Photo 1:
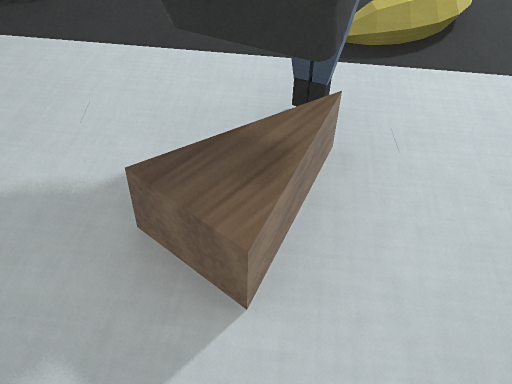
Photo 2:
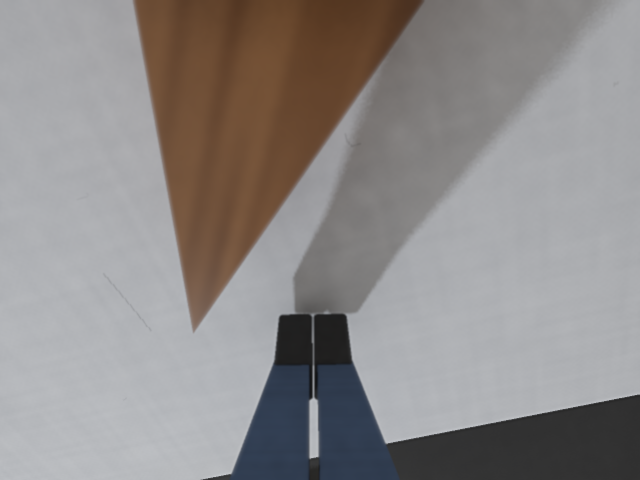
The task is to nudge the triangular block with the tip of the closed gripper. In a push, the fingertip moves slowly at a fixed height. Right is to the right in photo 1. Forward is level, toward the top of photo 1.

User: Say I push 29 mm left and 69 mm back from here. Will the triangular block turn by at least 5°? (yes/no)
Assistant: yes
